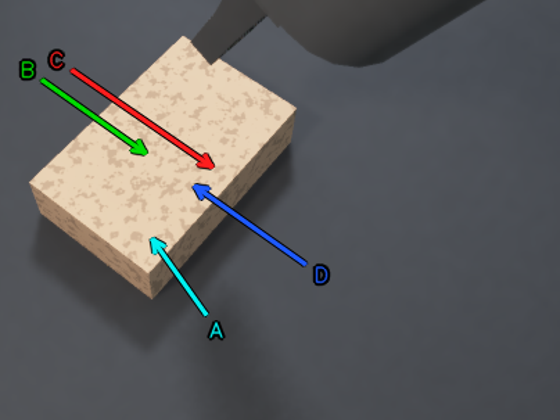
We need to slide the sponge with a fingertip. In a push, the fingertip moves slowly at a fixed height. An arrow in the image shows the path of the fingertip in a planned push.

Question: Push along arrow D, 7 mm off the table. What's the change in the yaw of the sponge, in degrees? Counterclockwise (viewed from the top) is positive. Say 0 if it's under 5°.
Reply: 0
